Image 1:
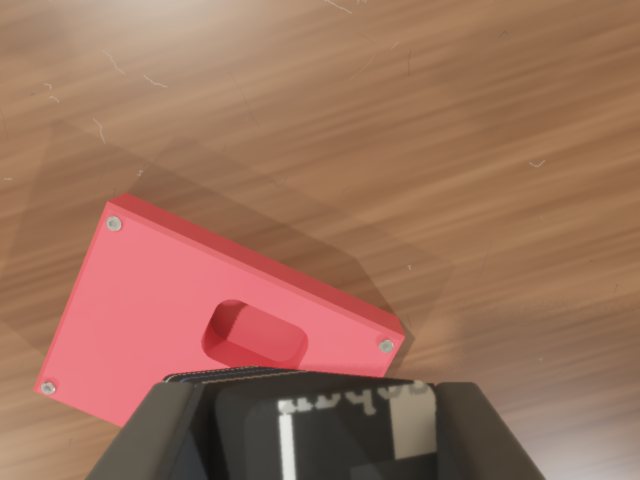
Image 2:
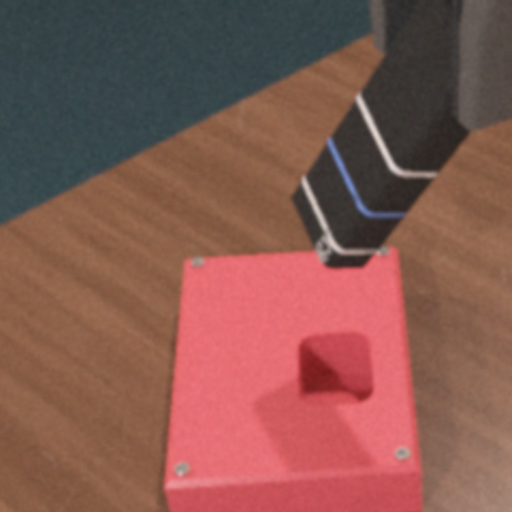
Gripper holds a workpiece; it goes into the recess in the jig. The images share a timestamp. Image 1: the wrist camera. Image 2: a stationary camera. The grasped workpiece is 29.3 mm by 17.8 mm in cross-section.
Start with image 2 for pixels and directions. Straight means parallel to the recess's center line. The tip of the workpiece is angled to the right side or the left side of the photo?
It is angled to the left side.
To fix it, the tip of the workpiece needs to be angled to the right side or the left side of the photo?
It needs to be angled to the right side.
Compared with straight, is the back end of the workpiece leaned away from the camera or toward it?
Toward the camera
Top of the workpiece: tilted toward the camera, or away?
Toward
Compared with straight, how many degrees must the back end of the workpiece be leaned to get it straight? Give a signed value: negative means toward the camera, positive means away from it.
+13°
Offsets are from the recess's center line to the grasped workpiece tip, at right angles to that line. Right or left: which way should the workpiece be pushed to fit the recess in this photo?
It should be pushed to the left.
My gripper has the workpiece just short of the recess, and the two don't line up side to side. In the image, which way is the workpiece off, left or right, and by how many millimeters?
Right, 2.1 mm
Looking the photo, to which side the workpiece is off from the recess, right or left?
Right
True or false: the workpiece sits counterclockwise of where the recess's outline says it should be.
True.
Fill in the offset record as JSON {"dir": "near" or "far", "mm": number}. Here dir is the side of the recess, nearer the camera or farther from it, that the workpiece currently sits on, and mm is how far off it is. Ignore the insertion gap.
{"dir": "far", "mm": 7.2}
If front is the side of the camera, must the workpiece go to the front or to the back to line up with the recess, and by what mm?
To the front, 7.2 mm.
